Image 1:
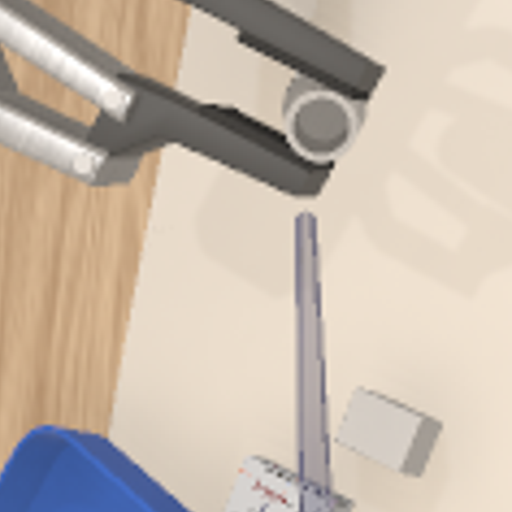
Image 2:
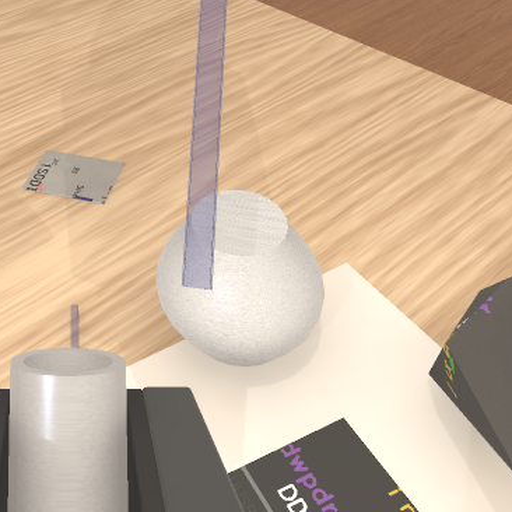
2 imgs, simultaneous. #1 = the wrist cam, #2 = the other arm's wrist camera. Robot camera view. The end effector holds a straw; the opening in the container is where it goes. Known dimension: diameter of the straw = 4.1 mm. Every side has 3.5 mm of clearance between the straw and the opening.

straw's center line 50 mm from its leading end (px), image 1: (308,311)
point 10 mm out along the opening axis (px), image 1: (320,130)
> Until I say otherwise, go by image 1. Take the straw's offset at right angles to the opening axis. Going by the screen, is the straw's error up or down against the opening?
The error is down on the screen.
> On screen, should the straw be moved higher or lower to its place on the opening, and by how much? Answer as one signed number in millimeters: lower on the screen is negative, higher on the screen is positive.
+18 mm
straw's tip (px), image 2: (196,287)
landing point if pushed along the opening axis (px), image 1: (306,215)
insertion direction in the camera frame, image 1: [0.02, -0.40, 0.91]
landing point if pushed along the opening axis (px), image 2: (199,350)
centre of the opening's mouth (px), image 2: (68,360)
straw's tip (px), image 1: (305,221)
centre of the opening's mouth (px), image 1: (321,126)
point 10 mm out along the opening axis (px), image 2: (68,276)
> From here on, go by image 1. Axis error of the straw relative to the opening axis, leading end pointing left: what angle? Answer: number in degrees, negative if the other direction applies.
+2
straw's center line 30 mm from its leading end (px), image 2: (209,73)
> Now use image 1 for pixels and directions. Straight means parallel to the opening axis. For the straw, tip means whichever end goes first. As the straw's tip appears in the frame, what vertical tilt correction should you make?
Tip tilted down
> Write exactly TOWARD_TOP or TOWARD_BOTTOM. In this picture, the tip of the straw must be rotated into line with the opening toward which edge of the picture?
TOWARD_BOTTOM
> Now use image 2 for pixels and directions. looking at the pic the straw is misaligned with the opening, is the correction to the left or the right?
to the left
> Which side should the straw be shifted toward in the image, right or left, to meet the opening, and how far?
Left, 17 mm
